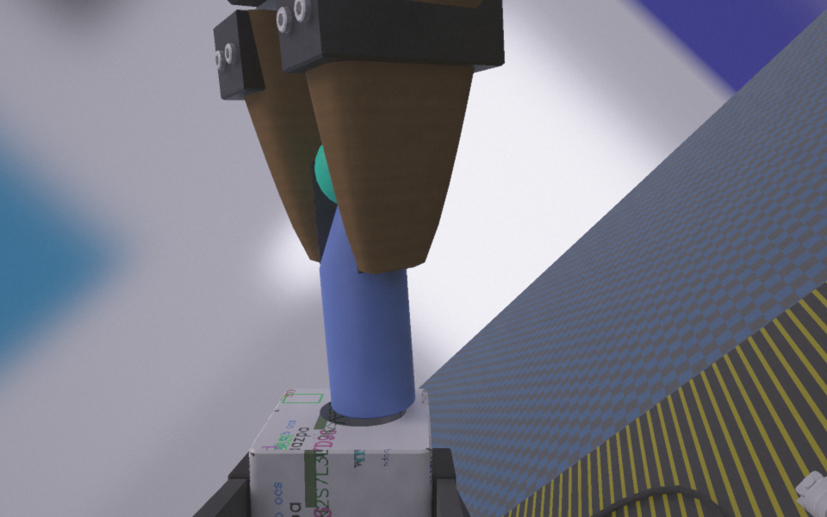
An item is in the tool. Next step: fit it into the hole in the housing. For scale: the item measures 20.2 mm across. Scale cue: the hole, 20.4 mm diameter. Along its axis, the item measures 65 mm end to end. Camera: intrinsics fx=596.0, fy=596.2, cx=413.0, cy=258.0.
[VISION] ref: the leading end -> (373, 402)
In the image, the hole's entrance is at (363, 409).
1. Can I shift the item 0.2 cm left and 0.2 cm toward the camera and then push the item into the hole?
No. Swing the item's rear end 4° right and 2° away from the camera, pivoting on its leading end. Then make that move, and slide it straight in.
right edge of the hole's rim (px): (406, 408)
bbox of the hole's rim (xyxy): [319, 395, 406, 426]
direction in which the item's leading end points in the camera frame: [0.07, 0.99, 0.15]
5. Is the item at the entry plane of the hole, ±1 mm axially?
yes
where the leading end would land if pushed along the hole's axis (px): (373, 405)
